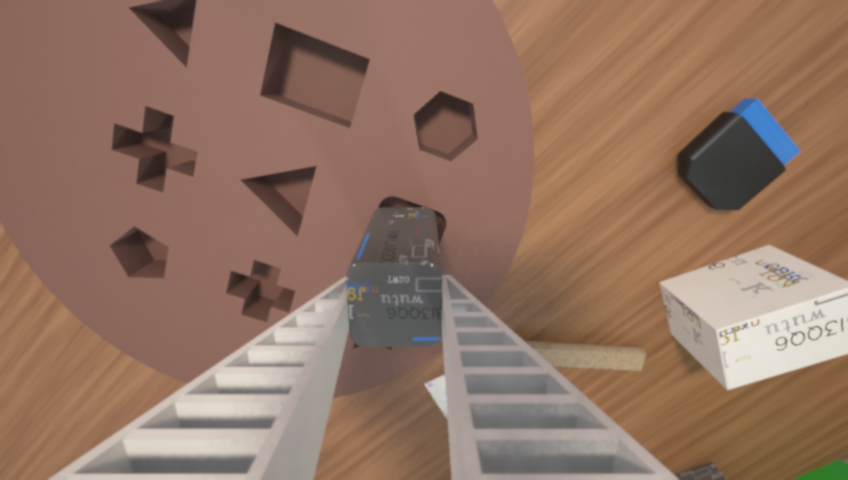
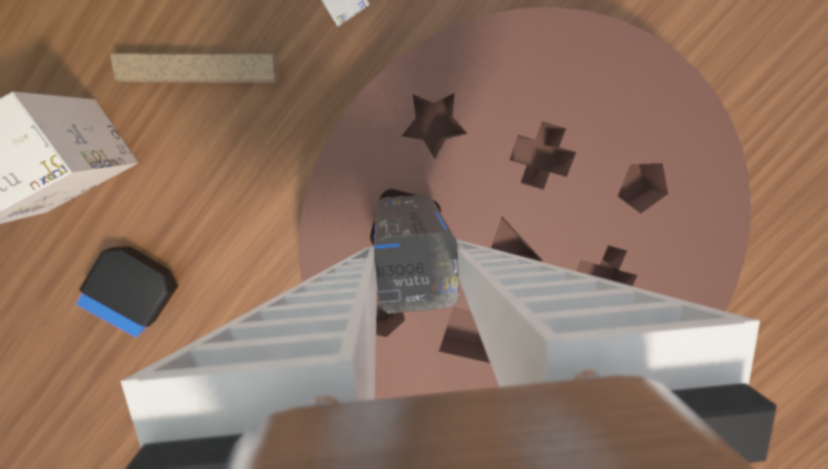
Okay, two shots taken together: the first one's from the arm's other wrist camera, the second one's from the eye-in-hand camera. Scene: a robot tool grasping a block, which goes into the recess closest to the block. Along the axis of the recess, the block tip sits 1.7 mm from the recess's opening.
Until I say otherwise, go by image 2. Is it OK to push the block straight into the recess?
No. Turn the block 20° clockwise, as seen from its rear end. Then slide it straight in.
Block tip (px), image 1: (404, 238)
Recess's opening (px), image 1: (405, 235)
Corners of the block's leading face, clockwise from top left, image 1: (371, 207), (436, 207), (435, 267), (374, 267)
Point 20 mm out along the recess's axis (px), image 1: (403, 253)
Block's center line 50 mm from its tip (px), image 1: (397, 288)
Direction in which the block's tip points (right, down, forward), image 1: [0.01, -0.33, 0.94]
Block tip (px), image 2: (406, 224)
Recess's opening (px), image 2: (405, 224)
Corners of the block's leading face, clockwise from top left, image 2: (375, 198), (433, 193), (436, 248), (380, 253)
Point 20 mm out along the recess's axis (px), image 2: (407, 235)
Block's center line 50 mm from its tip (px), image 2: (414, 260)
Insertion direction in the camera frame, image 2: [-0.06, -0.26, 0.96]
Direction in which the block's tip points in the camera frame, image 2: [-0.07, -0.29, 0.95]
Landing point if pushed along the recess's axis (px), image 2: (406, 223)
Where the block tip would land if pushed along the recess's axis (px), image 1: (404, 236)

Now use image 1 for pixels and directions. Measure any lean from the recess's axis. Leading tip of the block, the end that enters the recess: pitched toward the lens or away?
Away

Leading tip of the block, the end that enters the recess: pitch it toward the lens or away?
Toward the lens

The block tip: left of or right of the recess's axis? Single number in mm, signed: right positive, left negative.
0
